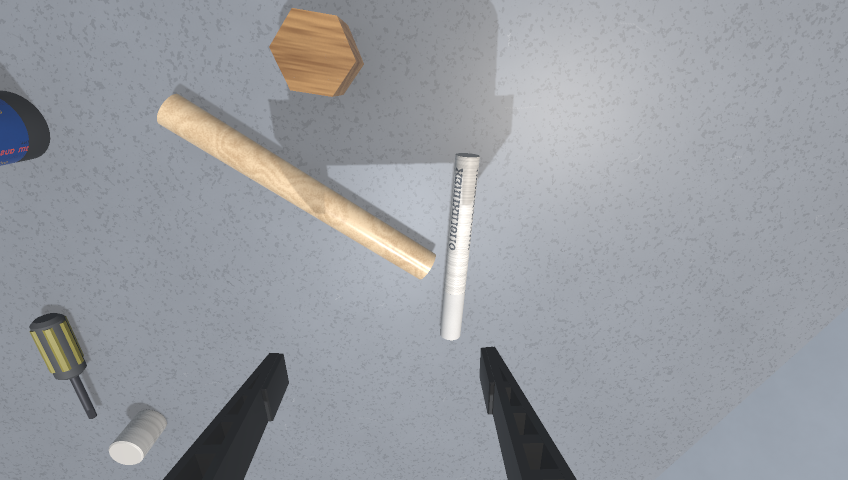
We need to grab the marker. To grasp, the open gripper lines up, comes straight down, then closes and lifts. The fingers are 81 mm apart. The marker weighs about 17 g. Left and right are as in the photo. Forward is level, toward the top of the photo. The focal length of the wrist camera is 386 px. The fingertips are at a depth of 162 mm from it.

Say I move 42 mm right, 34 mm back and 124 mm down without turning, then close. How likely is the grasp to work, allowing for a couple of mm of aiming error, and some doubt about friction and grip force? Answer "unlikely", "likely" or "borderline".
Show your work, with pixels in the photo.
Open fingertips: (399, 289) and (507, 287)
Their height above the table: 7 mm
Way in: clear.
The fingers overlap it by 9 mm from their tips.
Width at the pads: 16 mm
Once gripped, the pads press on it head-on.
Weight: about 17 g
Center of mass: (458, 253), 29 mm horizontally from the middle of where it's gripped
The pads can hold that.
Answer: likely
